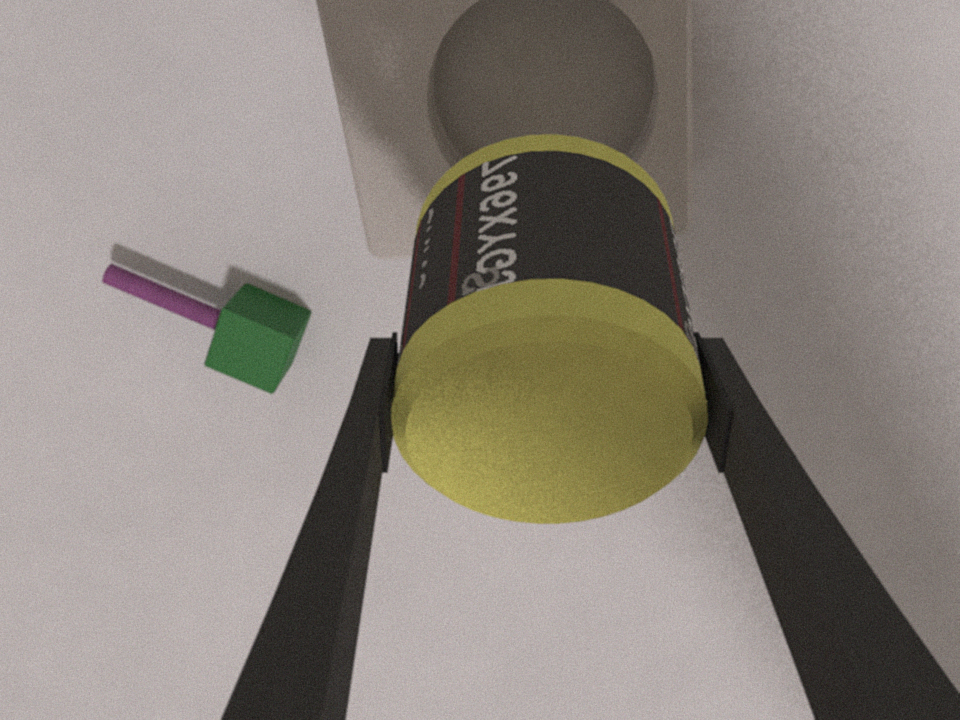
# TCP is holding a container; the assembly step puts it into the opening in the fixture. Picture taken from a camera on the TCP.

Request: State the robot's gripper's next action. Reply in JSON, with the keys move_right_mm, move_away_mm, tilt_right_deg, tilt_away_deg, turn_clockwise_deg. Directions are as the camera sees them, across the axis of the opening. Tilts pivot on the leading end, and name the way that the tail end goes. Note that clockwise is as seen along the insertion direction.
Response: {"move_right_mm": -1.9, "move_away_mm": -10.3, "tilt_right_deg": -3, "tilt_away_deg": -13, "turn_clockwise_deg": 0}

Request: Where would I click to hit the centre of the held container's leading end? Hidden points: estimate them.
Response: (543, 238)

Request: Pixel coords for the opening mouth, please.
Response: (541, 103)

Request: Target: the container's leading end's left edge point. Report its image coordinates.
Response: (430, 234)

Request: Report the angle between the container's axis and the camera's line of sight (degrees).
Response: 38

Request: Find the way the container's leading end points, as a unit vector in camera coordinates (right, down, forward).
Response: [0.03, -0.72, 0.70]

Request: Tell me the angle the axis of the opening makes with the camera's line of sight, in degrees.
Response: 17

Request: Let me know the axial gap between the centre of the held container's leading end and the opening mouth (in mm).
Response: 34

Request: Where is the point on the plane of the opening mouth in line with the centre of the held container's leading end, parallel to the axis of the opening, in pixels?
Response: (547, 159)
